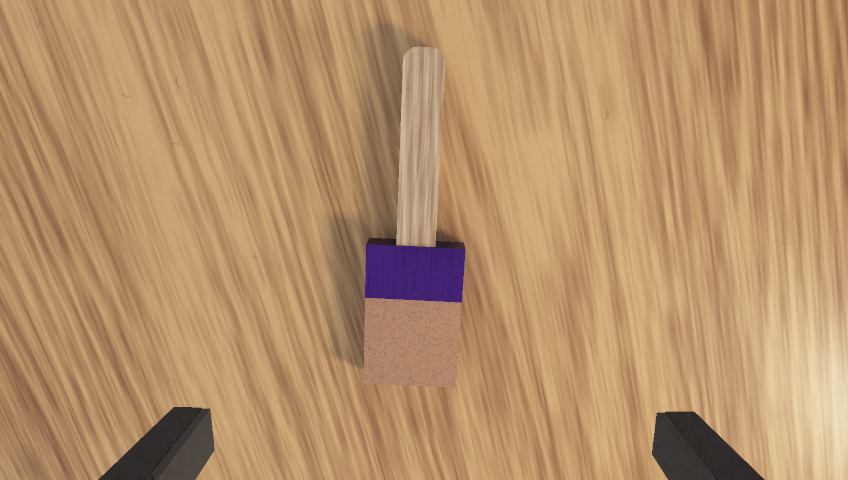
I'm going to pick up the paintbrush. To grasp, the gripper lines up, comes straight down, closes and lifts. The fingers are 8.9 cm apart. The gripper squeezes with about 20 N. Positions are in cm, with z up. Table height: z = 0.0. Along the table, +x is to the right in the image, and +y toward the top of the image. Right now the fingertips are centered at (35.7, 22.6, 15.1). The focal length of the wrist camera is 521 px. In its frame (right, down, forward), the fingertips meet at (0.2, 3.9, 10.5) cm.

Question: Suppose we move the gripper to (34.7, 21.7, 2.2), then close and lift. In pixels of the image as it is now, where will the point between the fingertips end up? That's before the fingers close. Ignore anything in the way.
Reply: (410, 277)

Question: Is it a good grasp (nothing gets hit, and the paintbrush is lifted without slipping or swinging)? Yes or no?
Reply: No
